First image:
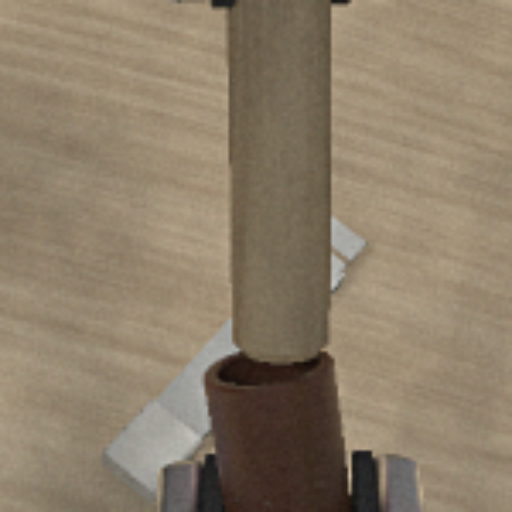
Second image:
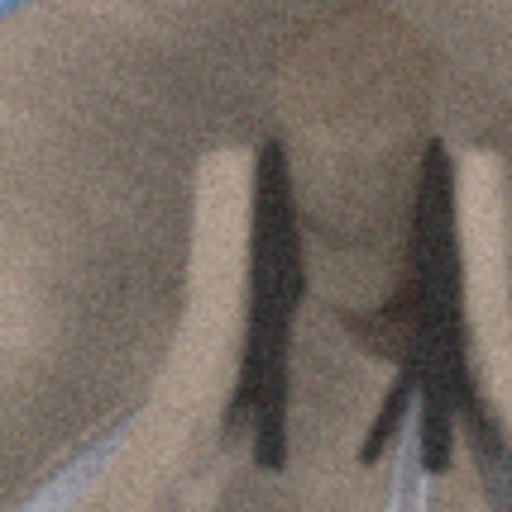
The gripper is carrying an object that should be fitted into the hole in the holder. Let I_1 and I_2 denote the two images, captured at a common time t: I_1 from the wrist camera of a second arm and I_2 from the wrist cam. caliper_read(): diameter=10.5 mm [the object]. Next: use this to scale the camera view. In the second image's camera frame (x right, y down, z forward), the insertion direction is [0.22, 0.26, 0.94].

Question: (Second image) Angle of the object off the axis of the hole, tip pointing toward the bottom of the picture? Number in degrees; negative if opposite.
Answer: -3.4
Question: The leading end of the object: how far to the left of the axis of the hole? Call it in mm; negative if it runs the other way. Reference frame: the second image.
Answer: 0.0
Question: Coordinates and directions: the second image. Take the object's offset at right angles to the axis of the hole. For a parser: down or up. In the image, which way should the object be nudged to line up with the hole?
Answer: up
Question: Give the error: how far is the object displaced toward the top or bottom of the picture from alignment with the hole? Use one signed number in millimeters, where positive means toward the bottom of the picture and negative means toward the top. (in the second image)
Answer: +3.9 mm
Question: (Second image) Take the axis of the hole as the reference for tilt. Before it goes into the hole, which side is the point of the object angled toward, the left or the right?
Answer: It's angled toward the left.
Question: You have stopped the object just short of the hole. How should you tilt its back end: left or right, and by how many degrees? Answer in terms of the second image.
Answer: Left, 7.4°
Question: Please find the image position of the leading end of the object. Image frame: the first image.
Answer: [280, 351]
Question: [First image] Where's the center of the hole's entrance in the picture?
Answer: [267, 365]
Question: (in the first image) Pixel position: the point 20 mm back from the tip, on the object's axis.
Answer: [280, 167]
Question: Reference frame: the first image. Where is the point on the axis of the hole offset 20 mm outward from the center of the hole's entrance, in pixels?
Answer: [240, 190]
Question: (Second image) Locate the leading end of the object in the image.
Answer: [354, 265]
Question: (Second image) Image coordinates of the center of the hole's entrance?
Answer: [356, 236]
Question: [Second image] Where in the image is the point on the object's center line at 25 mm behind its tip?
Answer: [354, 223]
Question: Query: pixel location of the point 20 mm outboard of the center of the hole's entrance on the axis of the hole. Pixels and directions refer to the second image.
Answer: [330, 190]
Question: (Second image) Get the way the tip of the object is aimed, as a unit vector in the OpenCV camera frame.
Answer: [0.09, 0.21, 0.97]
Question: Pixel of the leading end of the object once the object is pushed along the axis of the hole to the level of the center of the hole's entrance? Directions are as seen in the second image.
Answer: [357, 270]
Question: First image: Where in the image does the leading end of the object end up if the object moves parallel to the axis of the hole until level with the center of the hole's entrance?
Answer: [284, 373]
